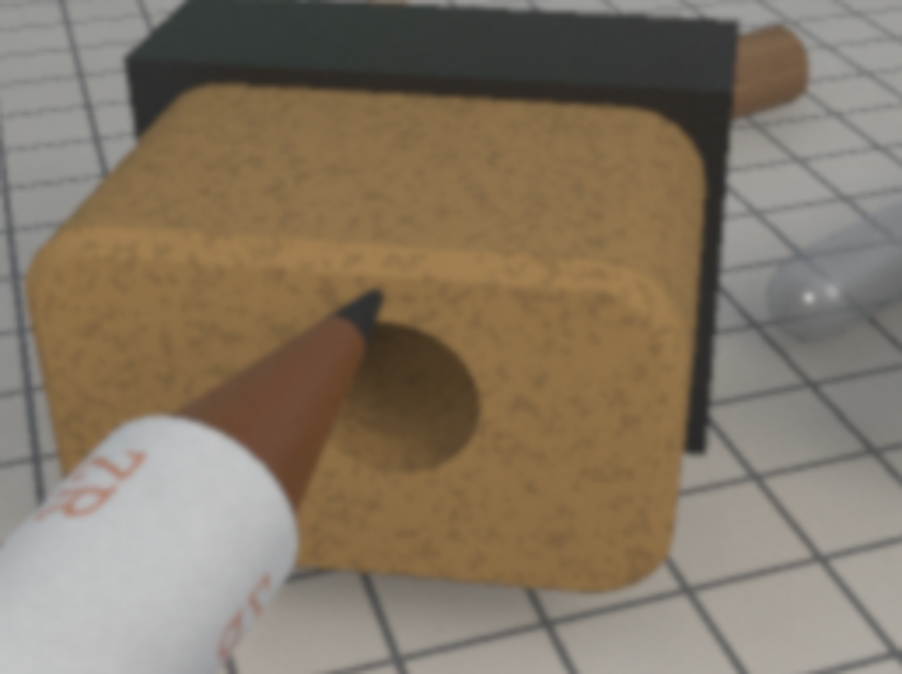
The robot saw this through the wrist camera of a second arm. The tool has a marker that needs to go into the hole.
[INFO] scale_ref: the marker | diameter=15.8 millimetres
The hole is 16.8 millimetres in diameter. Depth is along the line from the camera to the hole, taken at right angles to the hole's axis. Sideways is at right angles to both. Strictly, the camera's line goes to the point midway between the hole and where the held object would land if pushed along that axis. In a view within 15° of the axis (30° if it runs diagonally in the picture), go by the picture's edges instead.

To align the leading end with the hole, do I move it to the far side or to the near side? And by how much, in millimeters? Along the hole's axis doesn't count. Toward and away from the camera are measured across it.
10.9 mm to the far side
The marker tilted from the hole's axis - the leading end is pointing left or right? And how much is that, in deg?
9.0° right
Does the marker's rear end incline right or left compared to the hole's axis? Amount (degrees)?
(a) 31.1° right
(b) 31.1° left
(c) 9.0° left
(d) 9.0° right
c
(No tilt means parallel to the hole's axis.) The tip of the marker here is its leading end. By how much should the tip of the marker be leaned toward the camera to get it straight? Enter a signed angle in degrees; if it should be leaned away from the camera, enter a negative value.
-4.5°
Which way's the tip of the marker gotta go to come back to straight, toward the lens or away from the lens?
Away
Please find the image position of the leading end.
[376, 295]
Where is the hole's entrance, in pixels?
[391, 399]
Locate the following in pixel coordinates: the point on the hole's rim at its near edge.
[422, 330]
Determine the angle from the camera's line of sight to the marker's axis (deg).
38.2
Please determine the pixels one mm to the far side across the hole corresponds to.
8.7
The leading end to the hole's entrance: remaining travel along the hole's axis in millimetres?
1.7 mm
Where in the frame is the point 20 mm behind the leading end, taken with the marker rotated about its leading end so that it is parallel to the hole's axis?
[316, 422]
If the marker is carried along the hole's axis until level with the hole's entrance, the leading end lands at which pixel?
[381, 286]
